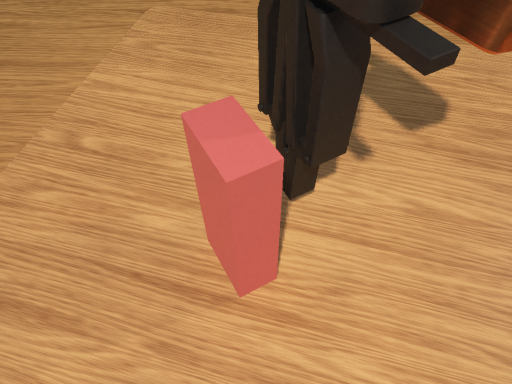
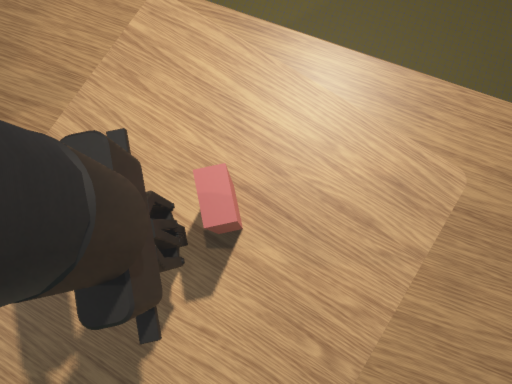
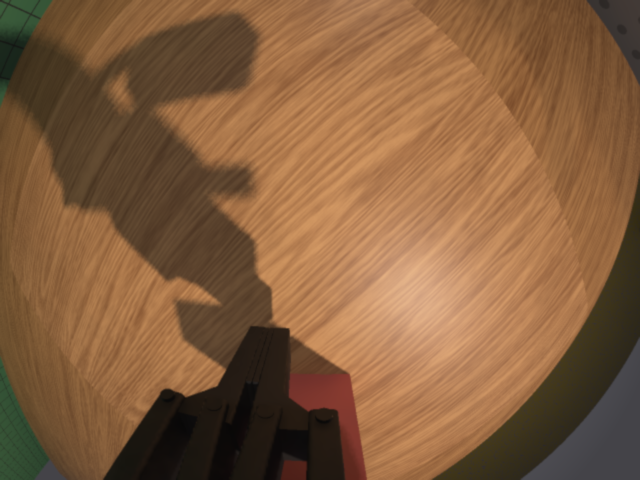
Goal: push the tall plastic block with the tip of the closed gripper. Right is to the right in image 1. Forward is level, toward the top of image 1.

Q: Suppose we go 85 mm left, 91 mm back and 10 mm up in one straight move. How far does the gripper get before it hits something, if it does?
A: About 25 mm
